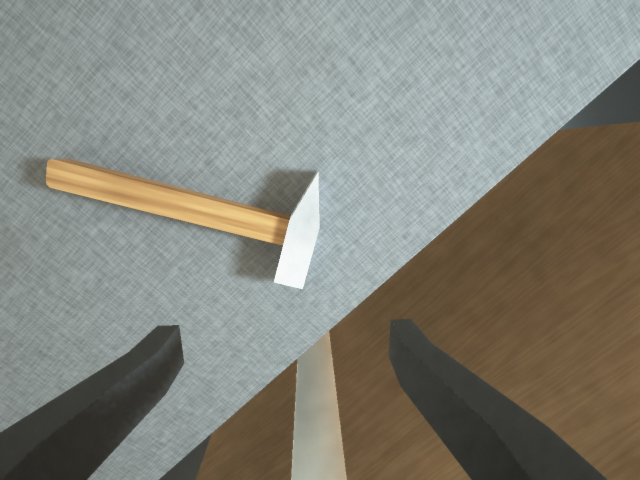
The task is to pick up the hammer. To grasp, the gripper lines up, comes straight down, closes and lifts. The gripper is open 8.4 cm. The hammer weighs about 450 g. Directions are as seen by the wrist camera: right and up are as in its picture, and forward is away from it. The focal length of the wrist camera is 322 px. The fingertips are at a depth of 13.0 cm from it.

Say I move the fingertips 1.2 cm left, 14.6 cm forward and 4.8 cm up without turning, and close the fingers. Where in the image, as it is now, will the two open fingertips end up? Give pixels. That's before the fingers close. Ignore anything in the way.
(241, 233) and (339, 231)

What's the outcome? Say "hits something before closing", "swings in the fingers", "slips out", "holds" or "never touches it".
hits something before closing
